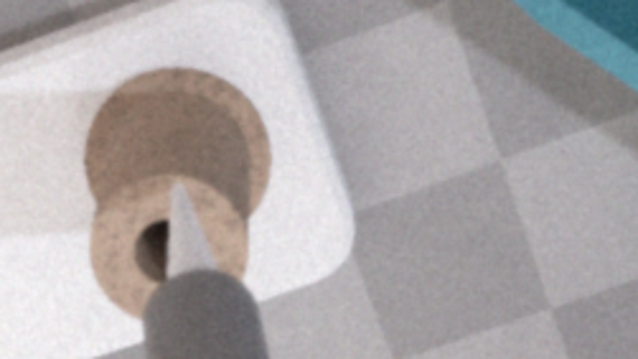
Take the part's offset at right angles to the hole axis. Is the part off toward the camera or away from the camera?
toward the camera
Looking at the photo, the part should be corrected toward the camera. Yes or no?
No
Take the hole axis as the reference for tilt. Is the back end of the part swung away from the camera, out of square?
Yes
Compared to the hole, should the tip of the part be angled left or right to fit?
Right.
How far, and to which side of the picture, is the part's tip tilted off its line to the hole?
7° to the left
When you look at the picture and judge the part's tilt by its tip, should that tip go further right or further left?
The tip should go further right.
